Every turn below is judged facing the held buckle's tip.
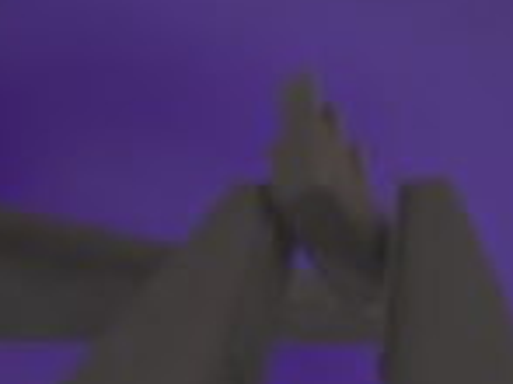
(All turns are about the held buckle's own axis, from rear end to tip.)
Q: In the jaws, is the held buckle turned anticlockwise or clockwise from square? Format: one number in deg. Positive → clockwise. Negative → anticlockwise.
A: 26
